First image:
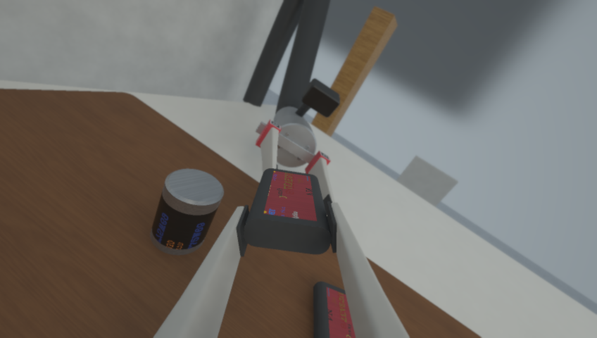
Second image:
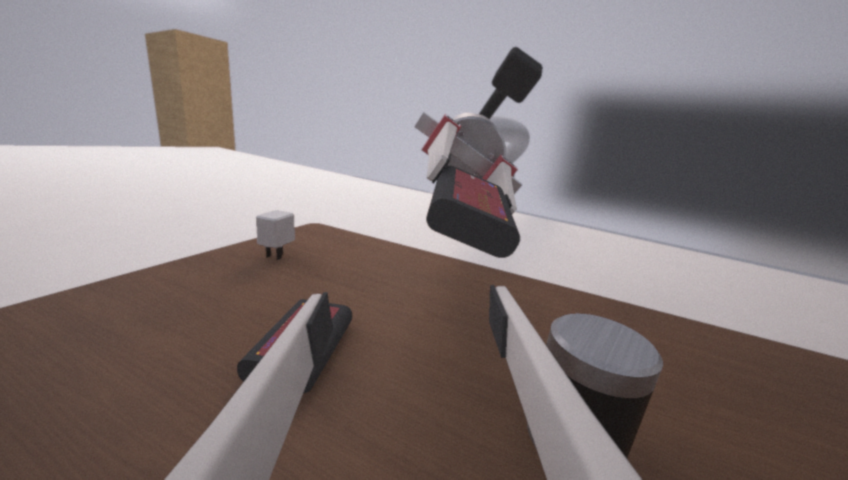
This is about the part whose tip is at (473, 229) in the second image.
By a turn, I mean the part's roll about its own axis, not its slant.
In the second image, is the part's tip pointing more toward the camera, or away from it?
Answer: Toward
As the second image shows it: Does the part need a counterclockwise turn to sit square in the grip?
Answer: No
